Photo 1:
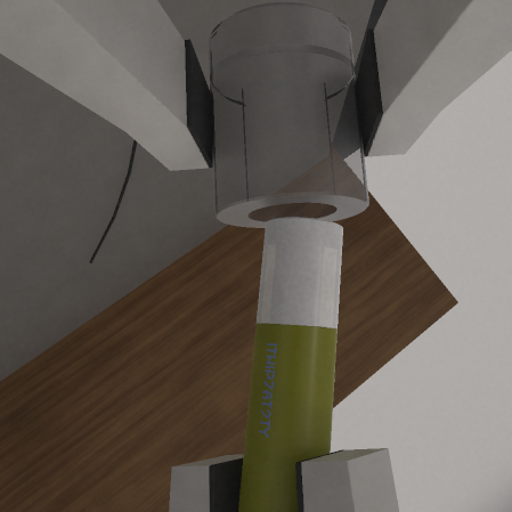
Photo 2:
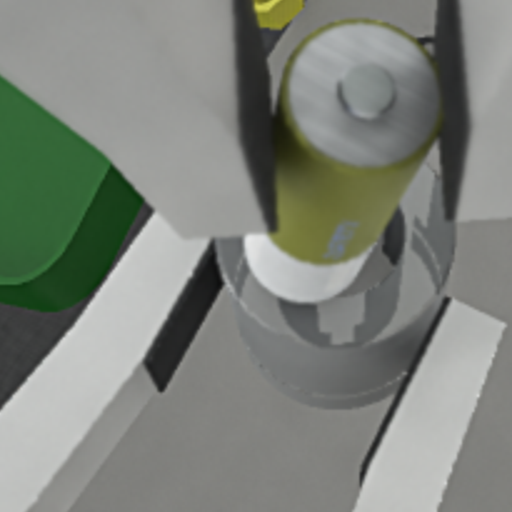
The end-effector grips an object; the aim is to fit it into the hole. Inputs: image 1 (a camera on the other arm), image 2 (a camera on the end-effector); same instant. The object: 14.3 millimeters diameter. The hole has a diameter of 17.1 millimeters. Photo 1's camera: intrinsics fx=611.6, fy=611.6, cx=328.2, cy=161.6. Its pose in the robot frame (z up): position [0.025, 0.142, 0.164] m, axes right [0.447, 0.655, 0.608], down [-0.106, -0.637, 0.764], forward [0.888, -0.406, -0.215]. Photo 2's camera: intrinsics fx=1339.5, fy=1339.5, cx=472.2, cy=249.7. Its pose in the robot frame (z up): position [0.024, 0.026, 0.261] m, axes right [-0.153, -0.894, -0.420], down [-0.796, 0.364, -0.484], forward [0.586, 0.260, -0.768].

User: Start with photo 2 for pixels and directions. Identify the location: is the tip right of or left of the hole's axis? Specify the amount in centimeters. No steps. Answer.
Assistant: 0.39 cm left
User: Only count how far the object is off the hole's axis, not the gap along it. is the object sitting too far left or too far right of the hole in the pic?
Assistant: too far left
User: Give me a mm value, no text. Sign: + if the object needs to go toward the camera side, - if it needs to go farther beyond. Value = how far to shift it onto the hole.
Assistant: -2.6
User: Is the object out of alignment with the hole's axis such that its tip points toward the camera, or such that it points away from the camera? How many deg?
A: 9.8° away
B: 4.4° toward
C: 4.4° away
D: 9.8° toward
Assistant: C
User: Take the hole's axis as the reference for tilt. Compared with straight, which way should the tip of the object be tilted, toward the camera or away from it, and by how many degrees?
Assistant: Toward the camera, 4.4°
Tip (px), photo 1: (304, 224)
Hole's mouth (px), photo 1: (292, 213)
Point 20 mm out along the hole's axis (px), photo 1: (300, 320)
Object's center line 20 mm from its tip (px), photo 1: (296, 336)
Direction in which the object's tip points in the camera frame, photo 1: [0.06, -0.96, 0.29]
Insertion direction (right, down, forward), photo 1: [-0.09, -0.96, 0.28]
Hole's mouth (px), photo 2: (336, 231)
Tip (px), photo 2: (305, 244)
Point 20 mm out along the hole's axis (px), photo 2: (334, 170)
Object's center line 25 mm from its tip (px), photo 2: (330, 182)
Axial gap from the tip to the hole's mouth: 0.31 cm
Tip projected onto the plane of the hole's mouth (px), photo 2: (305, 253)
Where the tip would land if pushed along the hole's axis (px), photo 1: (303, 207)
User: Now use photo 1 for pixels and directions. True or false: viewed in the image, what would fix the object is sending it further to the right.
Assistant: False
